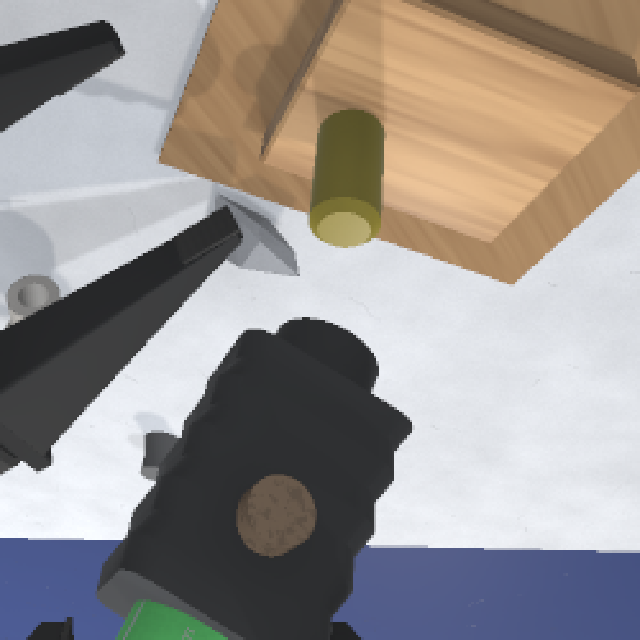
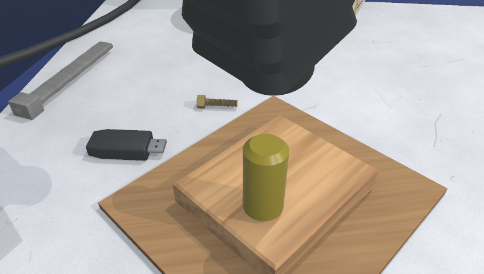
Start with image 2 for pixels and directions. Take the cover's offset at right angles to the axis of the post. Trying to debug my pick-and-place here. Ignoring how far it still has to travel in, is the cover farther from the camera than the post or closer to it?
Closer
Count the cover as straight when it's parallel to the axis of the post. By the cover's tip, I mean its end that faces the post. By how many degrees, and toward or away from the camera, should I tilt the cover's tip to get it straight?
16 degrees, toward the camera.
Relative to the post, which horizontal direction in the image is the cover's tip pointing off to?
Right
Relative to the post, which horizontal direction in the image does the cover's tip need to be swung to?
Left
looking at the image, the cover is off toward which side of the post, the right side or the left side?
the right side
